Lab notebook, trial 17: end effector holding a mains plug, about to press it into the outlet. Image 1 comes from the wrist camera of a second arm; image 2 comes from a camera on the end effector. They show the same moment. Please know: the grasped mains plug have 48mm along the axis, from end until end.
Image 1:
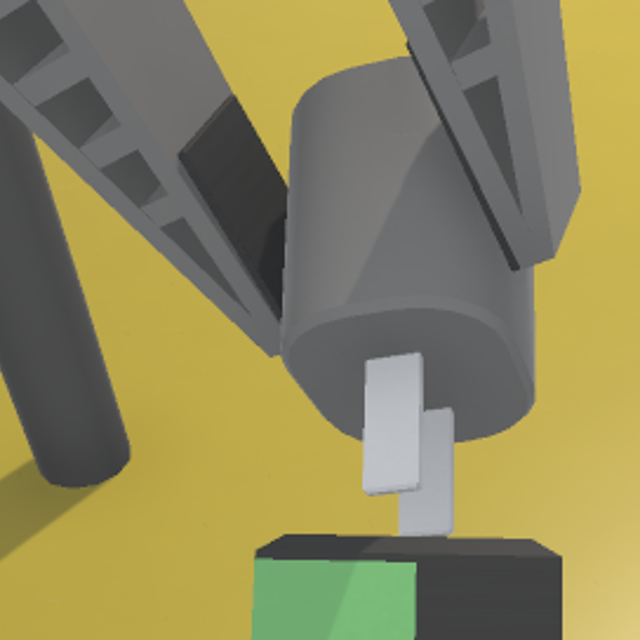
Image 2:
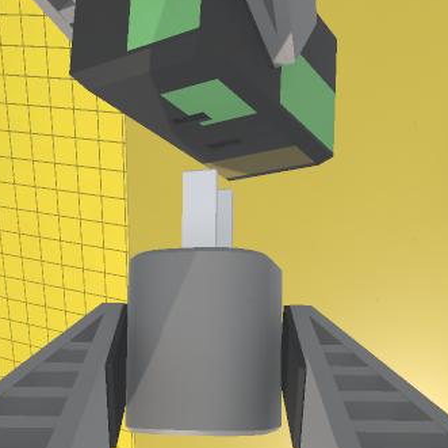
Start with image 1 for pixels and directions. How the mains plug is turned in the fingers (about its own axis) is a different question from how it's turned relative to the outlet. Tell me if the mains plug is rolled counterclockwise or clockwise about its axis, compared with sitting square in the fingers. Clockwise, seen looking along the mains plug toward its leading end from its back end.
counterclockwise

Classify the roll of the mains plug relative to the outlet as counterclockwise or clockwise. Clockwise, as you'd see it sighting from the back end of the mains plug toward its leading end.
clockwise

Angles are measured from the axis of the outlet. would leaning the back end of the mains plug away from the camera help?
no

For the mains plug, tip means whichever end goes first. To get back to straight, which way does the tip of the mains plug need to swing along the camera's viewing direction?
Away from the camera

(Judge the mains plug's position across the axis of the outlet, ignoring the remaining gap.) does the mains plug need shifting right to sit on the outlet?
yes

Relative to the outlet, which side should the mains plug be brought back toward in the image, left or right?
Right

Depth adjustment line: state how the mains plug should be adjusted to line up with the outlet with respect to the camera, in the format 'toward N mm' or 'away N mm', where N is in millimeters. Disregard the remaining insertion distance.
away 0.8 mm

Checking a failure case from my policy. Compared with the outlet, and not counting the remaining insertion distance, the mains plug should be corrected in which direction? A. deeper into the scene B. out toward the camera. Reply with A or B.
A
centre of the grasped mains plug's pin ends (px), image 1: (409, 515)
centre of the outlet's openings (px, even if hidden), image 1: (421, 606)
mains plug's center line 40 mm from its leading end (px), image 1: (414, 209)
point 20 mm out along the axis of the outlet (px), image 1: (424, 437)
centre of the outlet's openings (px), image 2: (207, 133)
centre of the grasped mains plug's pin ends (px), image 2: (209, 180)
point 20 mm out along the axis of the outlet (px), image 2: (202, 231)
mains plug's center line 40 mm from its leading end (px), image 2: (206, 388)
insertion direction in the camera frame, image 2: [0.06, -0.99, 0.14]
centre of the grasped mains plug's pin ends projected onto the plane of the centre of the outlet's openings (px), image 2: (212, 129)
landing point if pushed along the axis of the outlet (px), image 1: (408, 603)

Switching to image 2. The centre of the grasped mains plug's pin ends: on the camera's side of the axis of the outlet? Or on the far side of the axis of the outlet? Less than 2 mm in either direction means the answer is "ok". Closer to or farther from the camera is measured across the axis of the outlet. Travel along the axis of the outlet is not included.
ok

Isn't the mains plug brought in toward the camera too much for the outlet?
Yes
